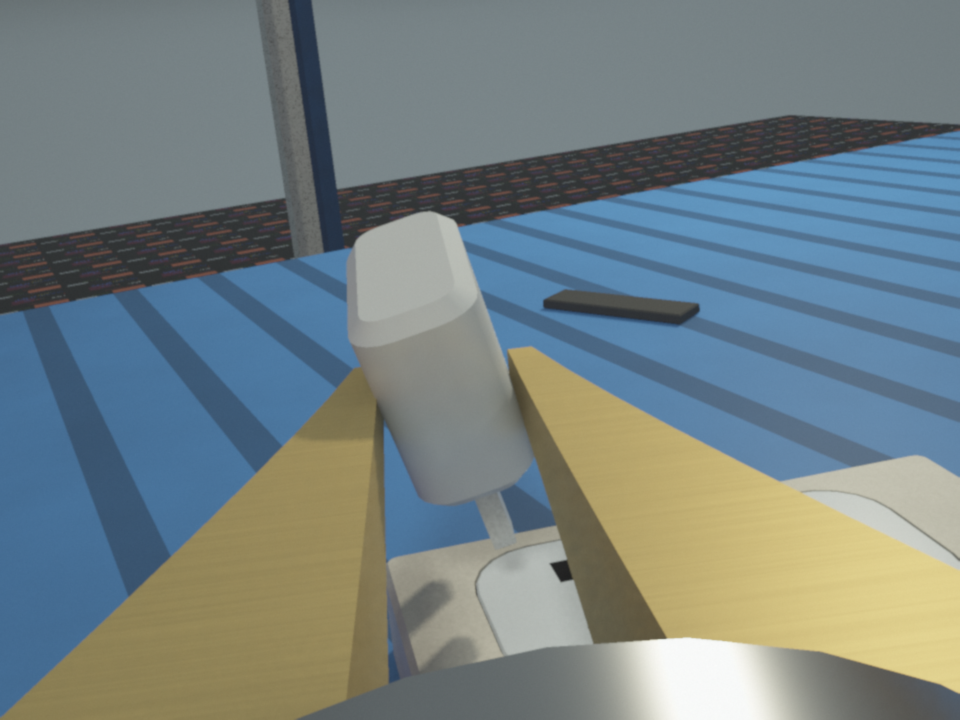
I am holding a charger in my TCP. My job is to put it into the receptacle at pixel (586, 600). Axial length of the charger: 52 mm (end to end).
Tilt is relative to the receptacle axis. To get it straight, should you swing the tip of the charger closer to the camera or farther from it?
closer
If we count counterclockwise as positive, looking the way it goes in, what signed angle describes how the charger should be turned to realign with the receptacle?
8°
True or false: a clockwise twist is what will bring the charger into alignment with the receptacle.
False
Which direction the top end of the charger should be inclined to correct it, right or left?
It should be inclined to the right.
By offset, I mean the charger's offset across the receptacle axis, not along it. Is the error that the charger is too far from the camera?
Yes
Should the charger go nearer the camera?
Yes
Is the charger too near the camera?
No
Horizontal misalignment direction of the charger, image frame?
left
